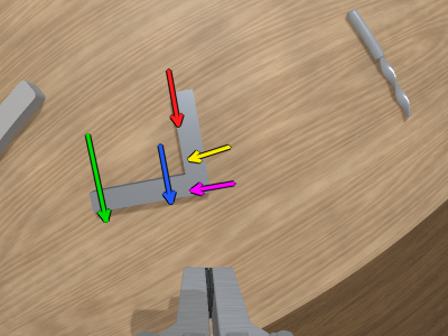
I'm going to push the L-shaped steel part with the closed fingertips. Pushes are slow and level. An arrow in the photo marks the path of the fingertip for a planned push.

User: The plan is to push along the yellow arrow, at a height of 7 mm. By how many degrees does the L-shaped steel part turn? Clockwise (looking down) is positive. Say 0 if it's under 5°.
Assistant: 0
